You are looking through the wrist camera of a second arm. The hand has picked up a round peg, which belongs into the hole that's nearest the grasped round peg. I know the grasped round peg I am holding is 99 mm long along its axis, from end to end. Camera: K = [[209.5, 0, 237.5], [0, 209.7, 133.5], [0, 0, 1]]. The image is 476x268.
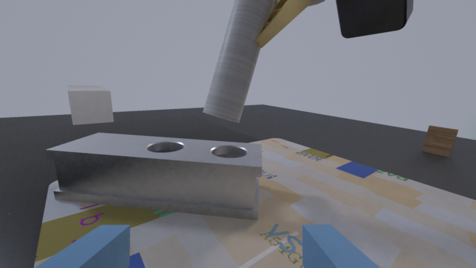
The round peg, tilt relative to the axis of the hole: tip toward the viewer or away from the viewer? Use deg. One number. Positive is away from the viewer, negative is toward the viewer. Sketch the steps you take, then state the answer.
If it were straight, the round peg would be seen about 80° from end-on
It's seen about 91° from end-on
Its upper end leans 91 - 80 = 11° away from the viewer, so its tip points toward the viewer
So: -11
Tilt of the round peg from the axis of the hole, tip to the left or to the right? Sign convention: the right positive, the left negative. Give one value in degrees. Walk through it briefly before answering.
Tip at (221, 117)
50 mm back along its center line: (238, 56)
If it were straight, that would be at (222, 50)
The difference has a component of 16.5 px to the right
At about 1.32 px/mm, that's 16.5 / 1.32 = 12.5 mm
Its upper end leans asin(12.5 / 50) = 14° that way, so its tip points to the left
So: -14
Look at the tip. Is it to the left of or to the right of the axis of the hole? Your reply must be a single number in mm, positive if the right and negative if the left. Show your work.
Tip at (221, 117), hole at (229, 151)
Gap along the axis ≈ 28.8 mm
Pushed straight in, it lands at (220, 152)
Its miss has a component of 9.0 px to the left
Scale that way ≈ 1.2 px/mm
Offset = 9.0 / 1.2 = 7.5 mm
So: -7.5
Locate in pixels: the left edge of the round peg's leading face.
(202, 112)
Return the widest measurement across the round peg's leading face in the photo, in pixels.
38 px
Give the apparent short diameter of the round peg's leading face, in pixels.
1 px
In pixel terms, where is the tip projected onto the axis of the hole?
(230, 117)
